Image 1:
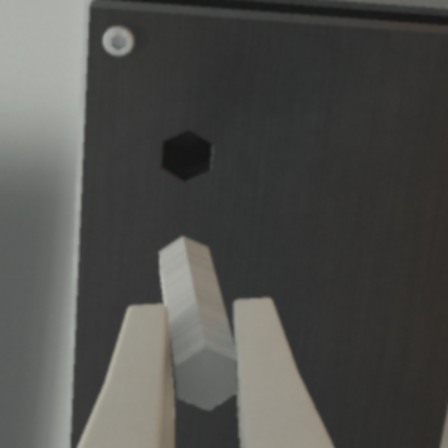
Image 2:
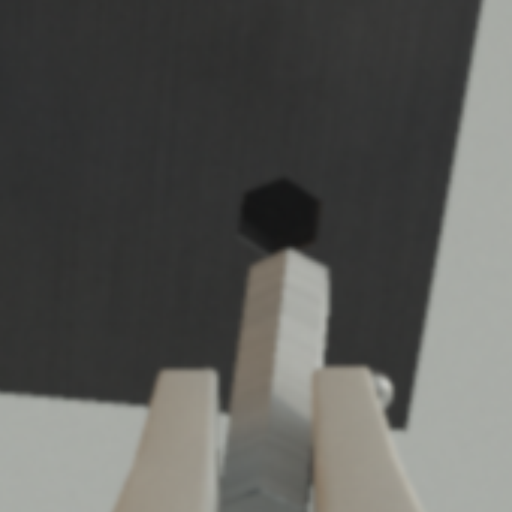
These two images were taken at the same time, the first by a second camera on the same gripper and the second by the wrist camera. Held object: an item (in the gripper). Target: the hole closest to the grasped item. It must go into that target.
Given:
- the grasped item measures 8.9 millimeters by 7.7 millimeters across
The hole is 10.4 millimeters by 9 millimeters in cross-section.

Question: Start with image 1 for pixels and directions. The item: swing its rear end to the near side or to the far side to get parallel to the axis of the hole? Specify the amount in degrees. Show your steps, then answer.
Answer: Tip at (184, 262)
30 mm back along its center line: (202, 352)
If it were straight, that would be at (183, 382)
The difference has a component of 28.1 px to the near side
At about 6.56 px/mm, that's 28.1 / 6.56 = 4.3 mm
Its rear end leans asin(4.3 / 30) = 8° that way, so its tip points to the far side
Answer: Far side, 8°

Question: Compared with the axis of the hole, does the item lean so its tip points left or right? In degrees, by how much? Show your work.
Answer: Tip at (184, 262)
30 mm back along its center line: (202, 352)
If it were straight, that would be at (183, 382)
The difference has a component of 18.4 px right
At about 7.78 px/mm, that's 18.4 / 7.78 = 2.4 mm
Its rear end leans asin(2.4 / 30) = 5° that way, so its tip points left
Answer: Left, 5°

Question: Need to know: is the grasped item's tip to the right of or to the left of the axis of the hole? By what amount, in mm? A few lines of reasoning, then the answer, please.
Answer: Tip at (184, 262), hole at (187, 156)
Gap along the axis ≈ 27.7 mm
Pushed straight in, it lands at (185, 185)
Its miss has a component of 1.9 px left
Scale that way ≈ 5.41 px/mm
Offset = 1.9 / 5.41 = 0.4 mm
Answer: Left, 0.4 mm

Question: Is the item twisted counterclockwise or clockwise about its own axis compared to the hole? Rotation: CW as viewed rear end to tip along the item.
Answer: Counterclockwise

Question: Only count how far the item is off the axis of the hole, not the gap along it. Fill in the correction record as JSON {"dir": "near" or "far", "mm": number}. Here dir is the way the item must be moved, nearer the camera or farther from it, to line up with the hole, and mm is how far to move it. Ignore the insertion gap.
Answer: {"dir": "near", "mm": 5.8}

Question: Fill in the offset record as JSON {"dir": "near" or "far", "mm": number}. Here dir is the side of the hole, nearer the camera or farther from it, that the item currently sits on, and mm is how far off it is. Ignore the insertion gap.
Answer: {"dir": "far", "mm": 5.8}
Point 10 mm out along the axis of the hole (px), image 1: (187, 180)
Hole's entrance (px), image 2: (278, 218)
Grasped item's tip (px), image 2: (289, 284)
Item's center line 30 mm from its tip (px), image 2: (266, 476)
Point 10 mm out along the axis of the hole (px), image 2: (280, 257)
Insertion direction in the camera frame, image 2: [0.00, -0.50, 0.87]
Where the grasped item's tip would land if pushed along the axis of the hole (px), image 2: (284, 172)
